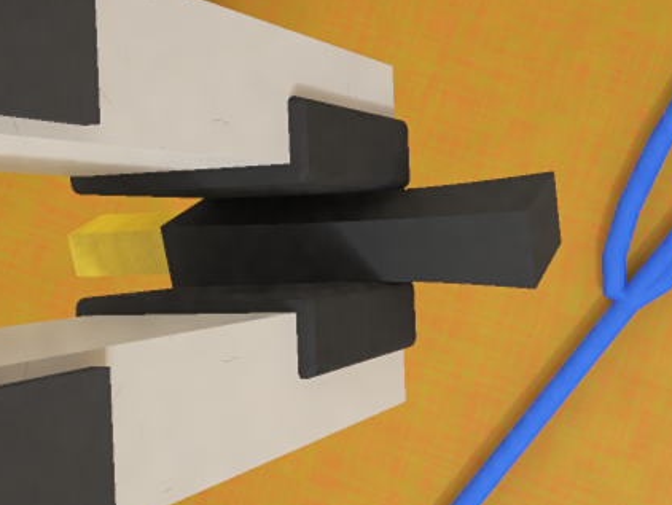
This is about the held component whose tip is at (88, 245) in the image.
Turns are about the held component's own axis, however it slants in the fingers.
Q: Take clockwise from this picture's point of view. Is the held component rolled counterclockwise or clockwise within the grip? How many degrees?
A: counterclockwise, 18°

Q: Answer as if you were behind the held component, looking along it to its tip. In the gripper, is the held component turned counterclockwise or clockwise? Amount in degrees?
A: counterclockwise, 18°

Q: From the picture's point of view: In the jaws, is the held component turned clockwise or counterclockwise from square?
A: counterclockwise

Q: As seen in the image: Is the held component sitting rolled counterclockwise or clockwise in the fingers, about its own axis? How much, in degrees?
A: counterclockwise, 18°
